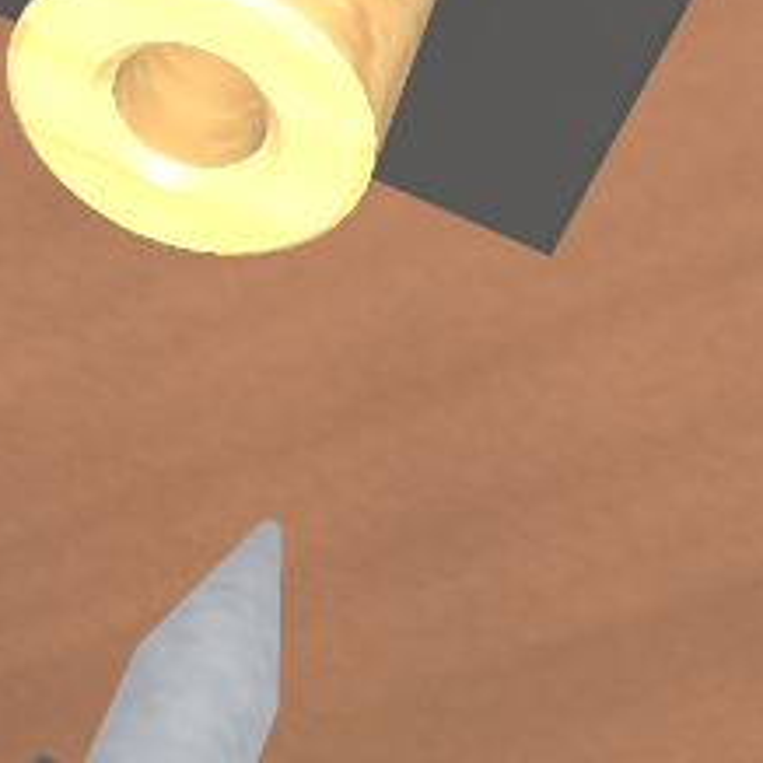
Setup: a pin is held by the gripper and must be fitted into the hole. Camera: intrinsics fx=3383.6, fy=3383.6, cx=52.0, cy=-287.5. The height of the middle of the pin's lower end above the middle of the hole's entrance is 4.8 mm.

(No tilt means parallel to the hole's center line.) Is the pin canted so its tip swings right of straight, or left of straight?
Right
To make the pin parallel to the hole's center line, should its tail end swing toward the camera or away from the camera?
away
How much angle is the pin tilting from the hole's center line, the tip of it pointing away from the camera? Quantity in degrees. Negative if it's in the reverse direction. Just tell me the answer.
4.2
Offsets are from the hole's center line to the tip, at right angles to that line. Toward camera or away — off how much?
9.4 mm away from the camera.
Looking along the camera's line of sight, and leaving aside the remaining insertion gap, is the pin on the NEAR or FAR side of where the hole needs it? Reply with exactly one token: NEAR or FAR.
FAR
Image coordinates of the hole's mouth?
[184, 119]
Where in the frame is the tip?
[271, 527]
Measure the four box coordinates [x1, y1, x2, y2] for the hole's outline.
[107, 56, 262, 181]
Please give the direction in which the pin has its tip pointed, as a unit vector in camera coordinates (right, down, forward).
[0.34, -0.49, 0.80]
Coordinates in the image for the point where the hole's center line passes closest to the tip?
[134, 232]
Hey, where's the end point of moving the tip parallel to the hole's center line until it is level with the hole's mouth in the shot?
[313, 410]
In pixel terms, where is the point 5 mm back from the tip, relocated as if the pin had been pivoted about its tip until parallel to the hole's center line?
[223, 660]
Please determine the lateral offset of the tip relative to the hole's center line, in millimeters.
11.5 mm
